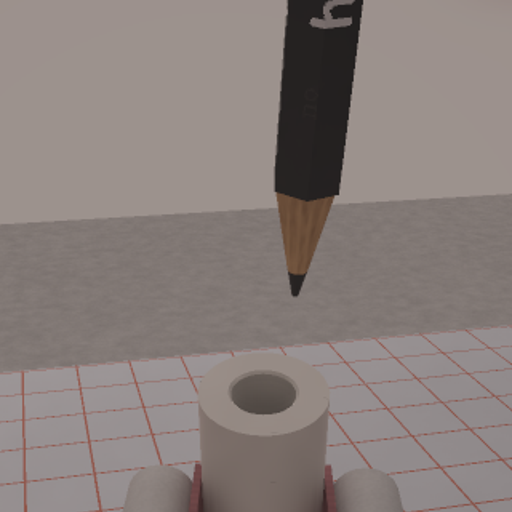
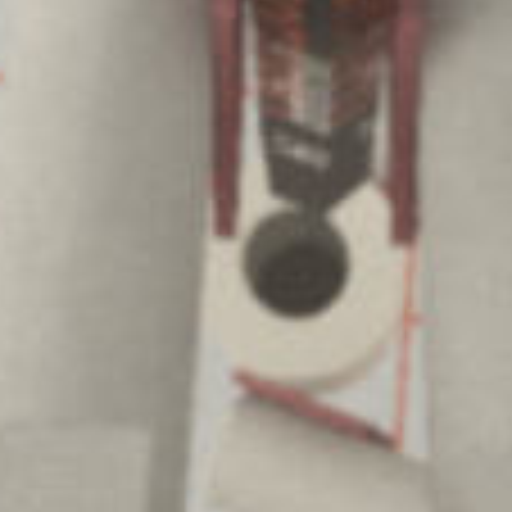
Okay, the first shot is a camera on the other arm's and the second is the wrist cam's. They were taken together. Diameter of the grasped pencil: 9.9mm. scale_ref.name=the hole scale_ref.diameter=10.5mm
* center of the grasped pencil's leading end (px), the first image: (295, 295)
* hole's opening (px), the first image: (263, 391)
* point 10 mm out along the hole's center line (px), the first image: (264, 341)
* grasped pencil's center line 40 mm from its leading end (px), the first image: (323, 12)
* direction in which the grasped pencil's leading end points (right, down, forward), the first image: [-0.03, 0.80, 0.60]
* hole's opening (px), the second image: (296, 262)
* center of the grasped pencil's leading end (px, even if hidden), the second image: (313, 195)
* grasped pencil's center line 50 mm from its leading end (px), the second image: (316, 72)
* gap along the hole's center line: 1.9 cm
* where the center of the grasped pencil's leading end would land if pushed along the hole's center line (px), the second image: (317, 220)
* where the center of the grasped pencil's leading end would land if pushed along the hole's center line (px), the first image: (291, 394)
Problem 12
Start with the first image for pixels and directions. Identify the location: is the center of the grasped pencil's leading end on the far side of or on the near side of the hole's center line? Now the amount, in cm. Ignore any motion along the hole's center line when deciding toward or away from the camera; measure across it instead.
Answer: 0.0 cm
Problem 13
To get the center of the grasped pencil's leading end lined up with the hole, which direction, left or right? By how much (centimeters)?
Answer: left, 0.5 cm
